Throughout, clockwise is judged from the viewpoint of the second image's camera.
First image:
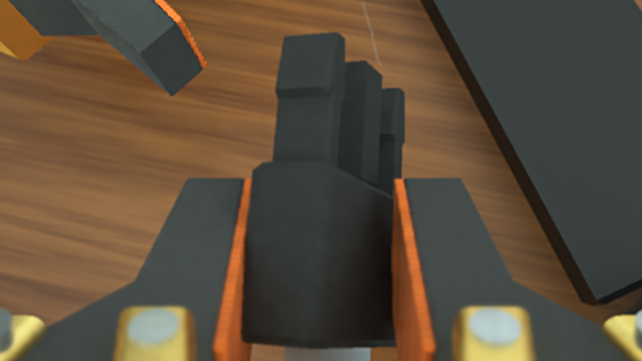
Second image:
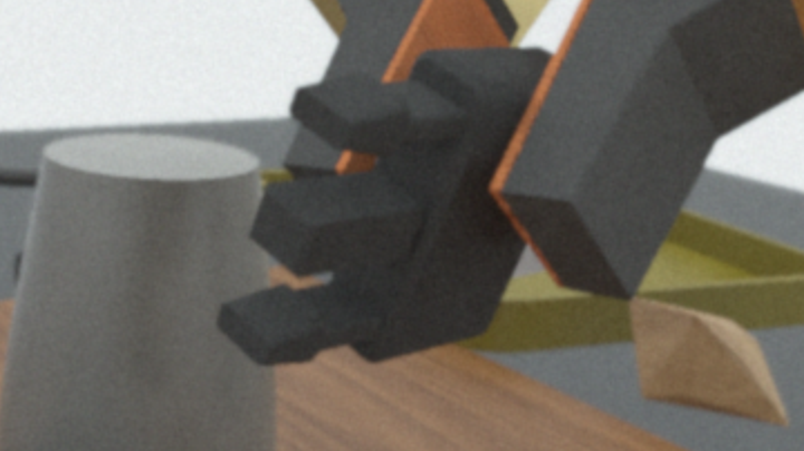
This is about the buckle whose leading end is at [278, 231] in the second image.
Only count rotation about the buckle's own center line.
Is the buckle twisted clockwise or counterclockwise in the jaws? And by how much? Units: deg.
clockwise, 24°
